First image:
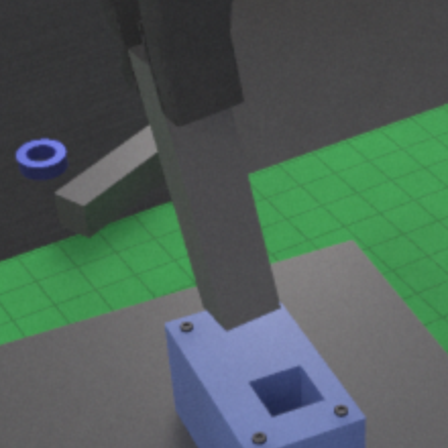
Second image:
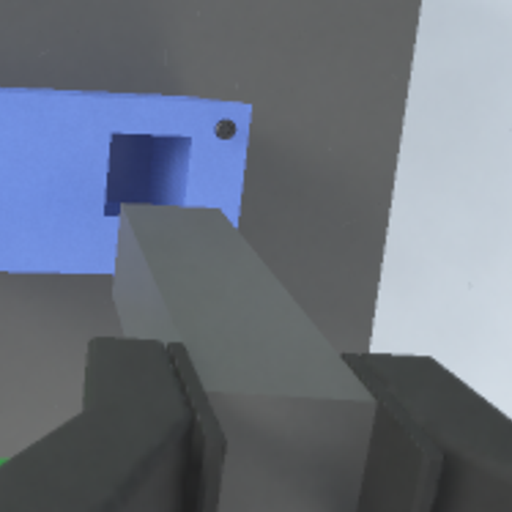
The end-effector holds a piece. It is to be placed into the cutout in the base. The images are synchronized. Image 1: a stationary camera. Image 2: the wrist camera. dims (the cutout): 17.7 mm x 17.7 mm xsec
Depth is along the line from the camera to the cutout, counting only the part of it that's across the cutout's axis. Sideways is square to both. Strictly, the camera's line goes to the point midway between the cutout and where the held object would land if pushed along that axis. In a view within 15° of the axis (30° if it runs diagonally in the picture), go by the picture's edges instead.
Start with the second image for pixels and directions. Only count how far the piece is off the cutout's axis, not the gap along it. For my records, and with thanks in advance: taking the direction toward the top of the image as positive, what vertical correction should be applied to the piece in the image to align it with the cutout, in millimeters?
+12 mm
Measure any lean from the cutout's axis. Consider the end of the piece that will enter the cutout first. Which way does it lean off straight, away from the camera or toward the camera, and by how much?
Away from the camera, 8°
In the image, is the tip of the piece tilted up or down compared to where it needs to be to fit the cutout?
up
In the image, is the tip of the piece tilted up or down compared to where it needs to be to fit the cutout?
up
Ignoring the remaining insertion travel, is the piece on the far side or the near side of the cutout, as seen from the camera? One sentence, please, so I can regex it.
It is on the near side.
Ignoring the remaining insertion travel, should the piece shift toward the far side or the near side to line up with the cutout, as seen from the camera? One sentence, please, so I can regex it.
It should shift toward the far side.
